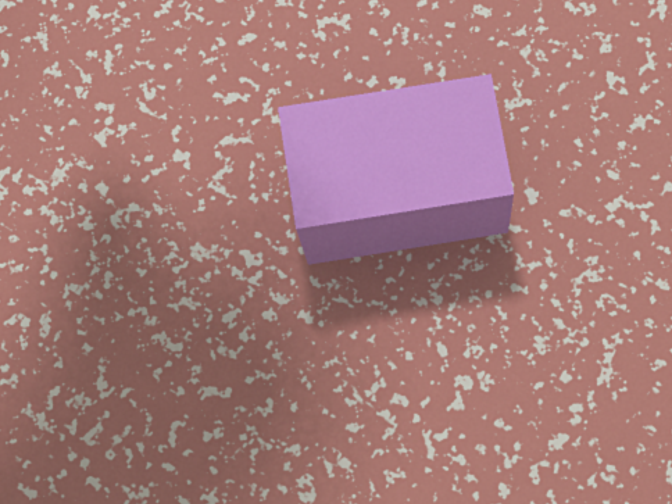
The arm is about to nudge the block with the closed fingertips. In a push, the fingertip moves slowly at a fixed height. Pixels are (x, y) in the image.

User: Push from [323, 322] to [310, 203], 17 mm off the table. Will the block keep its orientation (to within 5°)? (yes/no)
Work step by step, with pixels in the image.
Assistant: In the image, it goes mostly up.
The center of mass is at [397, 172].
The push's line passes left of the center of mass.
Pushing up, left of the center of mass, turns it clockwise.
Answer: no
